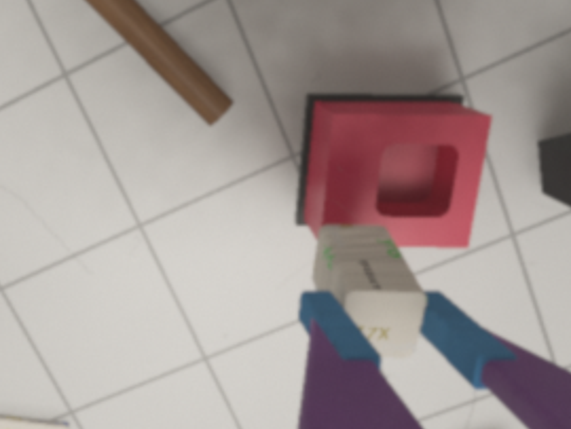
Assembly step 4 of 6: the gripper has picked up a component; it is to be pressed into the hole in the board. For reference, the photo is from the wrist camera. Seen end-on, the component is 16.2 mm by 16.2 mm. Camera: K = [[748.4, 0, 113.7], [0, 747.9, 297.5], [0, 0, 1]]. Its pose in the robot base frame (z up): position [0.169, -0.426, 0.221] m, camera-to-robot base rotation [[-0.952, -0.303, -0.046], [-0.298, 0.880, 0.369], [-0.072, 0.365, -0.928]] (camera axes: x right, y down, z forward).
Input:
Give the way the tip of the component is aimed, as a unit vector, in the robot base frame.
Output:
[0.06, -0.15, -0.99]

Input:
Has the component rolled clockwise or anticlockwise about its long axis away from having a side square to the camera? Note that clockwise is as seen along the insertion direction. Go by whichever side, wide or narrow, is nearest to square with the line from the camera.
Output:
clockwise

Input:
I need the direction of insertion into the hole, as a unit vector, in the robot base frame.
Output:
[0.00, 0.00, -1.00]

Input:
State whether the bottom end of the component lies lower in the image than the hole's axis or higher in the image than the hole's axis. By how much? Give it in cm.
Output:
1.48 cm lower

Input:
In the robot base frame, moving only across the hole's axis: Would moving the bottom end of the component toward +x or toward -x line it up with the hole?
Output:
-x

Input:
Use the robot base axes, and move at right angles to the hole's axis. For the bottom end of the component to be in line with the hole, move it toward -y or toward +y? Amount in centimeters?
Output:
1.97 cm -y

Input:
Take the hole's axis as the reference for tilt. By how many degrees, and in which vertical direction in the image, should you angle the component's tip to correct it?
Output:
9.2° down
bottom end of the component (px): (349, 255)
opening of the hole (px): (416, 181)
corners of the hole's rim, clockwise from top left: (383, 143), (461, 144), (448, 218), (373, 216)
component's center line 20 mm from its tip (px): (368, 297)
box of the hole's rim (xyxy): [373, 143, 461, 218]
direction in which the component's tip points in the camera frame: [0.06, -0.51, 0.86]
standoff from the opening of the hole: 1.60 cm
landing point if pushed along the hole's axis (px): (335, 236)
